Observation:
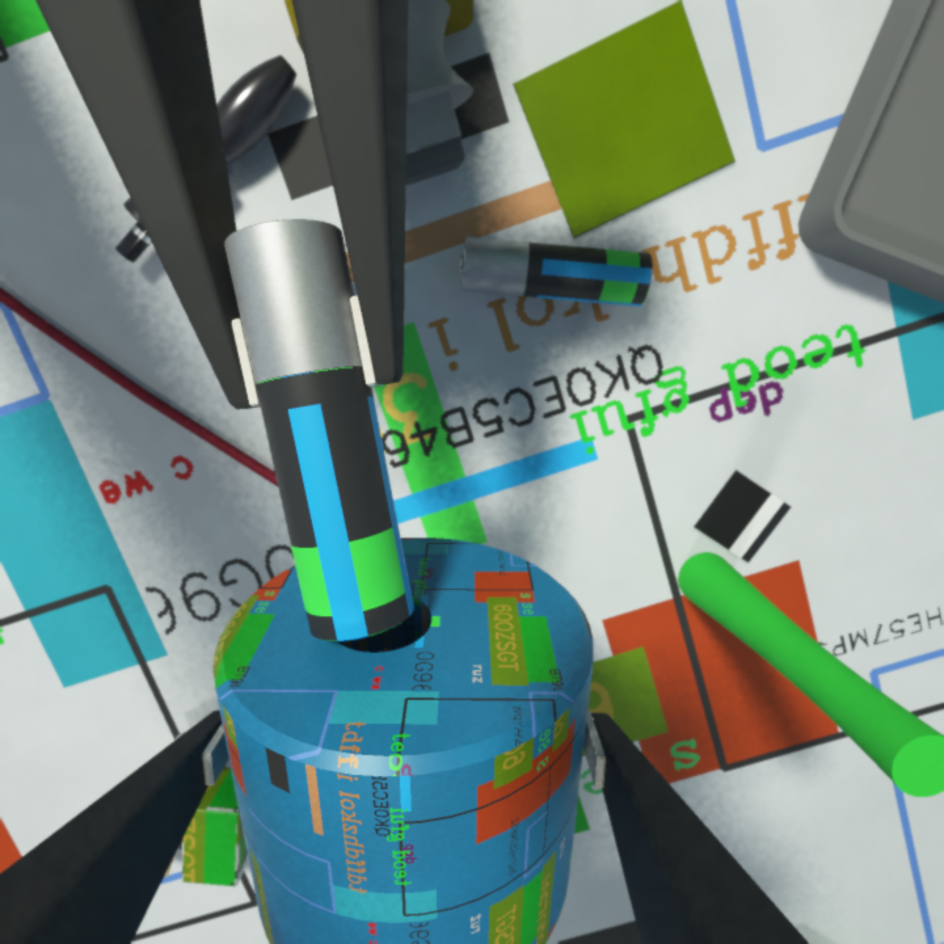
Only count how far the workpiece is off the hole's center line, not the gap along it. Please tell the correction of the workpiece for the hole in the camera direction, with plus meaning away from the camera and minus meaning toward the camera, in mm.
+4.1 mm
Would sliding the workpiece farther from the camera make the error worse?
No
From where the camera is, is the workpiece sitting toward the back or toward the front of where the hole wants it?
front
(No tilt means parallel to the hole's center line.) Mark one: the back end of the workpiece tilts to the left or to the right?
left
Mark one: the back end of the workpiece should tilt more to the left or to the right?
right
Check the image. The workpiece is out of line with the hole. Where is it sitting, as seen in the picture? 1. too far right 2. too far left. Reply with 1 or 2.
2
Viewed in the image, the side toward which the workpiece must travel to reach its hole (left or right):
Right
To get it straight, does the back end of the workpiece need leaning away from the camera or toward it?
Toward the camera
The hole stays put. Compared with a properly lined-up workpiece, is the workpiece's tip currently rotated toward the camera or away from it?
The tip is rotated 15.0° toward the camera.
